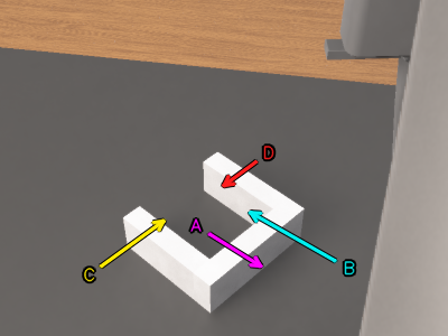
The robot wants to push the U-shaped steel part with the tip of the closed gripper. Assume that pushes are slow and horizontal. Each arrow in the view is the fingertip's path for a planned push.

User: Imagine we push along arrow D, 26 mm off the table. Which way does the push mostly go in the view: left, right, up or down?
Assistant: left

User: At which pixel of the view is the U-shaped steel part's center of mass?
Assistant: (223, 234)

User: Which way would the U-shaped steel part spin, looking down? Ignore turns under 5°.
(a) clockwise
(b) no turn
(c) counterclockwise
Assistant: c
